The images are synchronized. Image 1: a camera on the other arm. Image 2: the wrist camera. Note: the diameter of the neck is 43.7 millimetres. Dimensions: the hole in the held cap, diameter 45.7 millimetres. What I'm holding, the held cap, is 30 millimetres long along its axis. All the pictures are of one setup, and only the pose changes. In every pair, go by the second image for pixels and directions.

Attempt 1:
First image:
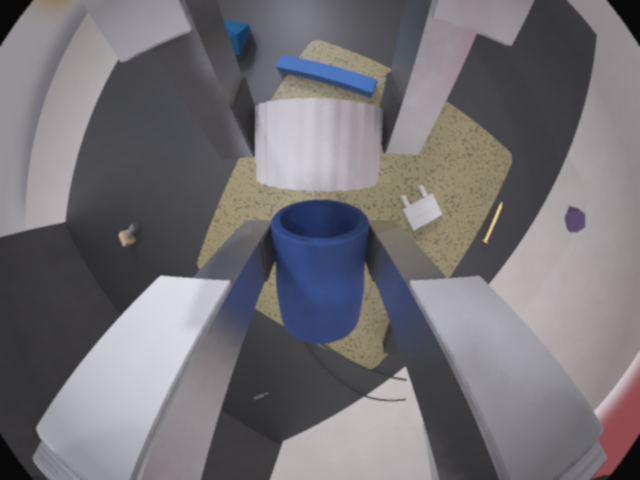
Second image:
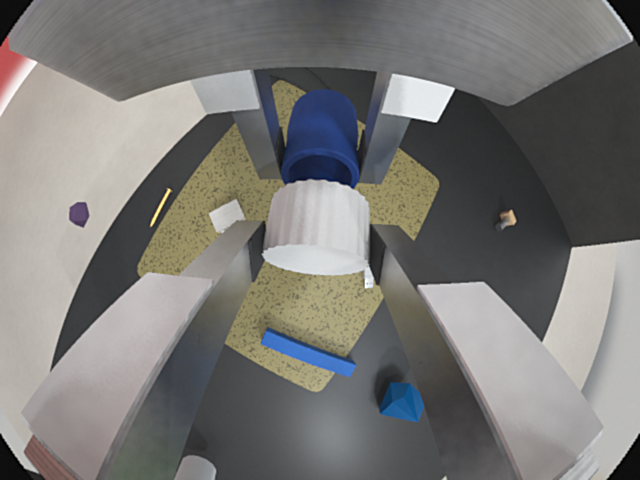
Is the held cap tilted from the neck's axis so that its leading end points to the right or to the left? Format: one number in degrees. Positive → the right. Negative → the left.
2

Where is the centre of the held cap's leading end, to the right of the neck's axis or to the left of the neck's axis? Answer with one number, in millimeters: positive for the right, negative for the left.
1.2

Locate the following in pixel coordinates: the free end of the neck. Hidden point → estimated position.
(319, 178)

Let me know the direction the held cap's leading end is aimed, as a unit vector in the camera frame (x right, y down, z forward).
[0.08, -0.93, 0.36]

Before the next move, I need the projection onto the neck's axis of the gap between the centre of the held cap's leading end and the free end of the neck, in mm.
17.6 mm

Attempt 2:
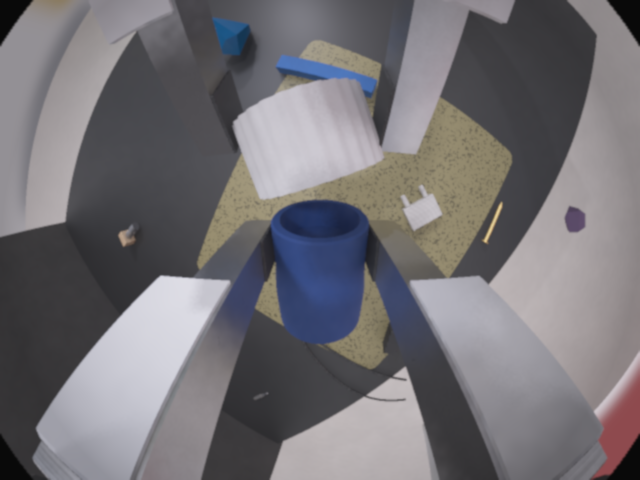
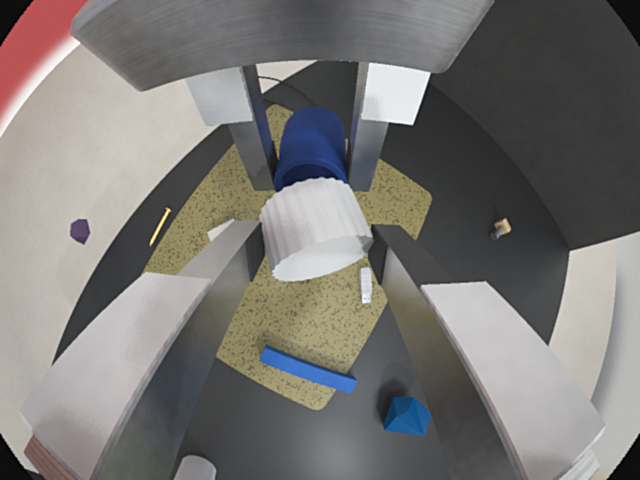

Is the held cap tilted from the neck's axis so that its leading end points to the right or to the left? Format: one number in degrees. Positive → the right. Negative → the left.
-19

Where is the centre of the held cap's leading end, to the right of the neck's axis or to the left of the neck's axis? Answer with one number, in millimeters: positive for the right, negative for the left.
-0.8

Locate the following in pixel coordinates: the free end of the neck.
(310, 187)

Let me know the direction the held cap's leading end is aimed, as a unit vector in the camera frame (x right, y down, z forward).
[-0.30, -0.87, 0.38]

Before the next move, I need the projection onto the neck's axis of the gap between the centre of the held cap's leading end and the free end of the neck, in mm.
20.3 mm

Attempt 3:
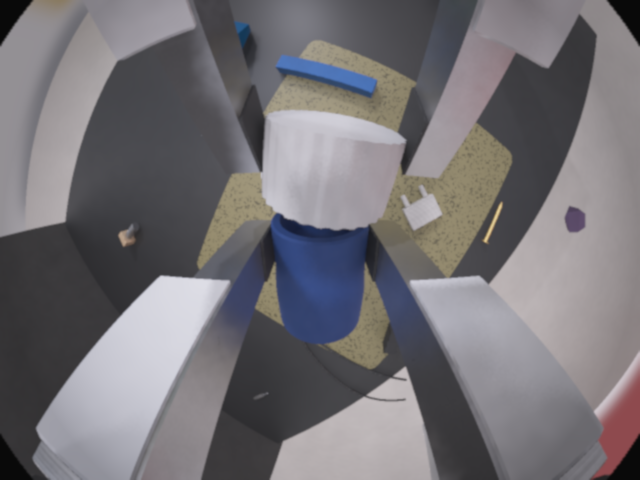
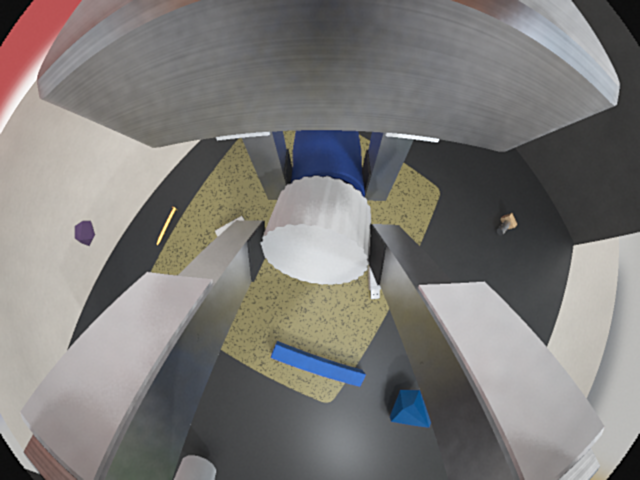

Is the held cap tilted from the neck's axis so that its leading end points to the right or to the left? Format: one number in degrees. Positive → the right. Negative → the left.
9

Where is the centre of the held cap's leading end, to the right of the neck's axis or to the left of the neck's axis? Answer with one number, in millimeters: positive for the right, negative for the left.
-2.0

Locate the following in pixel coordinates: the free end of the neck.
(327, 198)

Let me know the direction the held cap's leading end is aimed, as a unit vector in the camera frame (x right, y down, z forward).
[0.17, -0.80, 0.58]

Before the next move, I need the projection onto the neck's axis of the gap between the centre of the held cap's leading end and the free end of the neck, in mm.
12.2 mm

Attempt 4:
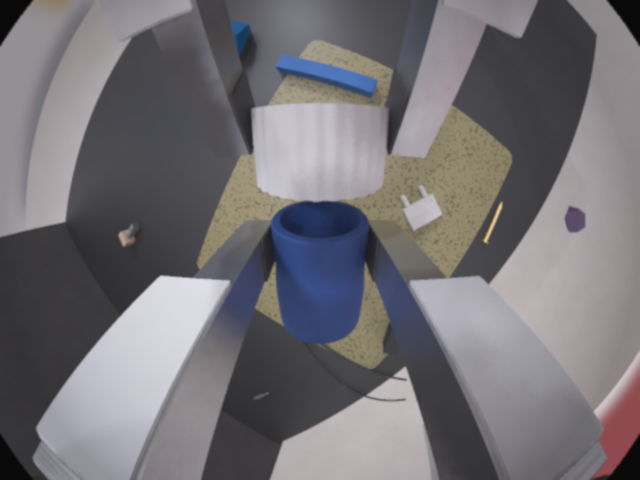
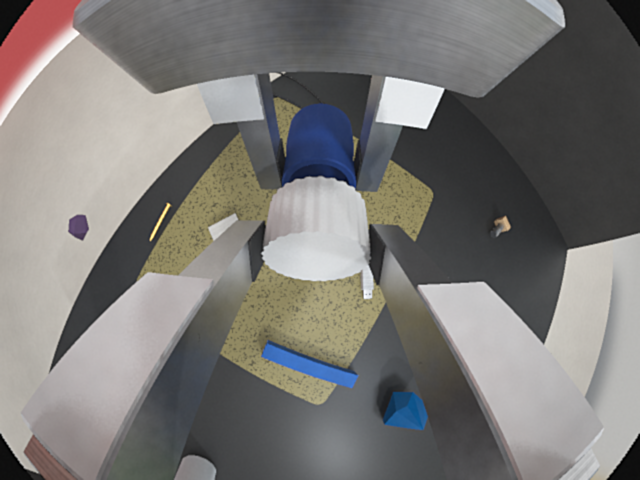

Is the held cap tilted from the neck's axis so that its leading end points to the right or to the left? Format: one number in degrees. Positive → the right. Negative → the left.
0

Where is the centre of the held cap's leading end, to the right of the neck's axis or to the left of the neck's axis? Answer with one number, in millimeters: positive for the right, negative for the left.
-0.2

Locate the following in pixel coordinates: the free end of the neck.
(318, 187)

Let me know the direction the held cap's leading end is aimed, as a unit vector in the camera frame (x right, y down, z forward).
[0.02, -0.86, 0.52]

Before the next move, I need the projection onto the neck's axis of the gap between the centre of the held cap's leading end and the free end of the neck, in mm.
18.1 mm

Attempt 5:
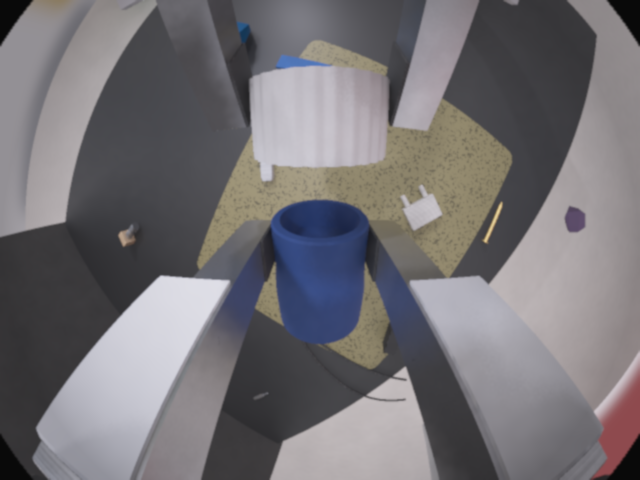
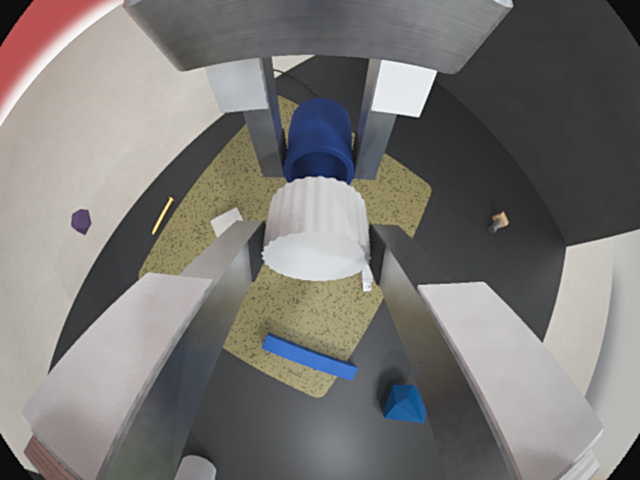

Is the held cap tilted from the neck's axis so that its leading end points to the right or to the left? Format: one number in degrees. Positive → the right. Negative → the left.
0

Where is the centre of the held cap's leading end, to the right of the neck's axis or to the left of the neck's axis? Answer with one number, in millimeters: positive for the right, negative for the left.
0.0

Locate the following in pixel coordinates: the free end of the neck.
(318, 174)

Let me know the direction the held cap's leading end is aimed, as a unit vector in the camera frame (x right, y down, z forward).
[0.02, -0.86, 0.52]

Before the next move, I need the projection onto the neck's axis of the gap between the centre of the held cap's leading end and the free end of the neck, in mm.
29.0 mm
